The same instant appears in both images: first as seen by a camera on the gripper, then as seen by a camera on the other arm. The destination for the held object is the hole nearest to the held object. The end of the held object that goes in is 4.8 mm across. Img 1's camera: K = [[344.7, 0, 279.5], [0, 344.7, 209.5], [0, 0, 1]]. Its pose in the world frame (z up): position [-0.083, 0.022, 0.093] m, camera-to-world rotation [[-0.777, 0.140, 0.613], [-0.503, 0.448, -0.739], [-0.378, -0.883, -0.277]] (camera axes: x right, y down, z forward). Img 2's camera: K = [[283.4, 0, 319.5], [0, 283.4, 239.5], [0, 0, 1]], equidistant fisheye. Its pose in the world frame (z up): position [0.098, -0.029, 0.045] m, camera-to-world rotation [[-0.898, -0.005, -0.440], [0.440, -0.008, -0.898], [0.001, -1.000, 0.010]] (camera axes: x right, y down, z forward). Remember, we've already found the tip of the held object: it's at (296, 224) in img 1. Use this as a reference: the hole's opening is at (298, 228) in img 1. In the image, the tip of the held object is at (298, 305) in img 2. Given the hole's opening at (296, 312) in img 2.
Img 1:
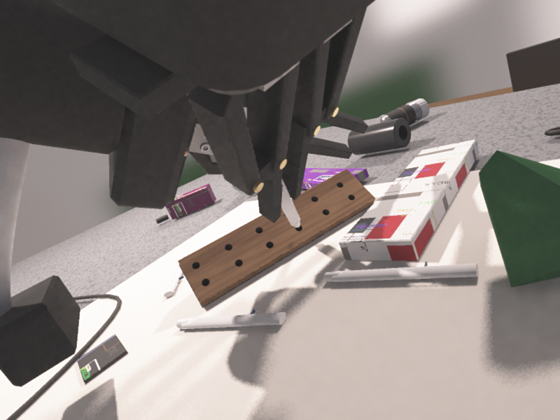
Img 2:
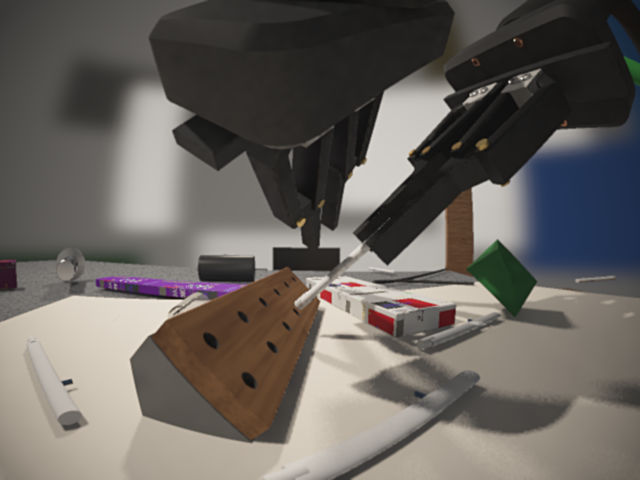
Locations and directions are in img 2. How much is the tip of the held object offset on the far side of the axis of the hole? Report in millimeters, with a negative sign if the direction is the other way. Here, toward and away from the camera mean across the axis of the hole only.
-0.8
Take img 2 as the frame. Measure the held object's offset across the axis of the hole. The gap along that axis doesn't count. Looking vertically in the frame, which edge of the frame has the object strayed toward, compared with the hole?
The top edge
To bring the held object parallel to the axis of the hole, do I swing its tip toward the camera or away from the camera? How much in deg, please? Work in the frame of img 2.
Toward, 17 deg
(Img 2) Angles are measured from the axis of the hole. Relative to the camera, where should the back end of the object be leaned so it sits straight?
Away from the camera
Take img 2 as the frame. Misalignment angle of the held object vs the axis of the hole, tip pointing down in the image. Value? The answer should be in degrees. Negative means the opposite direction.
-2
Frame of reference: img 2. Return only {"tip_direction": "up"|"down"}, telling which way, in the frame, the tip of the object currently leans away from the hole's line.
{"tip_direction": "up"}
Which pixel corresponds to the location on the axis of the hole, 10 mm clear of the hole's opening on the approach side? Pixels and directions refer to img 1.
(300, 220)
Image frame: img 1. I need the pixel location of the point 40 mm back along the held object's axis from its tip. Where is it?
(285, 201)
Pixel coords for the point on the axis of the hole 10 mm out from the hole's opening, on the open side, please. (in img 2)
(311, 298)
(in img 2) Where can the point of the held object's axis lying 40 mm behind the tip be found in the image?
(361, 250)
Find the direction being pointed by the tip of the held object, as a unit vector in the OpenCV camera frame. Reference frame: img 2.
[-0.67, 0.65, 0.35]
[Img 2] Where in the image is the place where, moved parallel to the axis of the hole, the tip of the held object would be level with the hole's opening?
(293, 310)
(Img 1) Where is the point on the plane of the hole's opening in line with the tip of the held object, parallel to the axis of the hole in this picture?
(296, 226)
